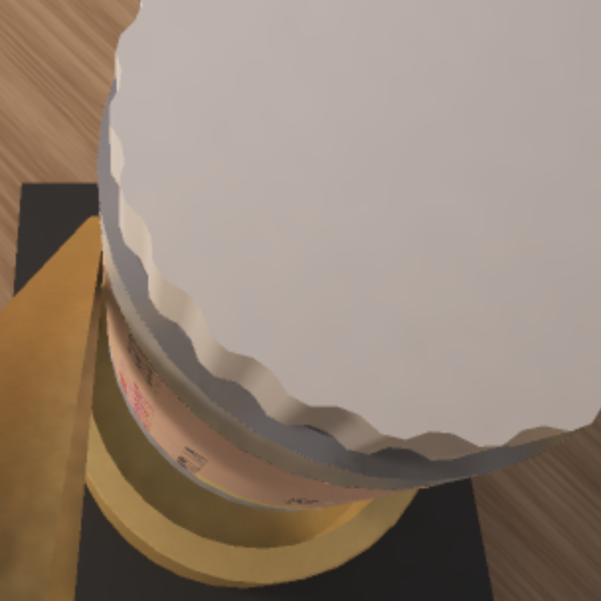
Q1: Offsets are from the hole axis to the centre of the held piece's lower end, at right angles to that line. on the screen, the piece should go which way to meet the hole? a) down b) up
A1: a
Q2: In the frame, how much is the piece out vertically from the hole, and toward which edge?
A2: 1.1 mm, toward the top edge
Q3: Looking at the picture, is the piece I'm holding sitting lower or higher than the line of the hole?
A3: higher
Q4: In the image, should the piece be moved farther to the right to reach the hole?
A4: No
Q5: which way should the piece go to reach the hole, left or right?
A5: left
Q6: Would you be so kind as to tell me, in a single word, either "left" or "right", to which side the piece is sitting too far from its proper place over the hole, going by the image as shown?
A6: right
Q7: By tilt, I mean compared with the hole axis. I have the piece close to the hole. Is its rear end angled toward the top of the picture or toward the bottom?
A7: Bottom
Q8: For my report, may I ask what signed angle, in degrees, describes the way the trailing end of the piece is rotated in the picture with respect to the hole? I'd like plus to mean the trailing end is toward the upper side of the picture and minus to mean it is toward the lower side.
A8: -3°
